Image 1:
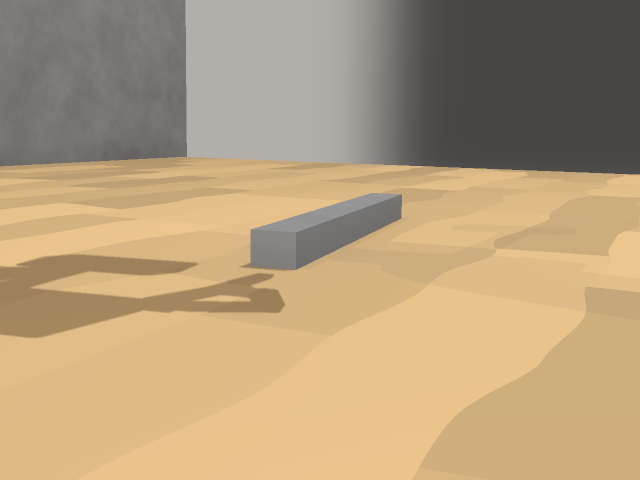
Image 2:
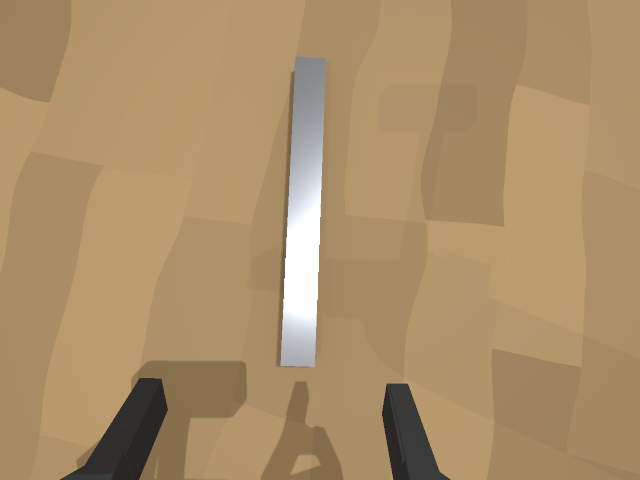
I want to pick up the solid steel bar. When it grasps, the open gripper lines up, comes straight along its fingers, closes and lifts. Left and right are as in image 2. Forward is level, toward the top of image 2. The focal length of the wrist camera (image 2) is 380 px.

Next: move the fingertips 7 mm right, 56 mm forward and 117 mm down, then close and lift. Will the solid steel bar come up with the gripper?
Yes.
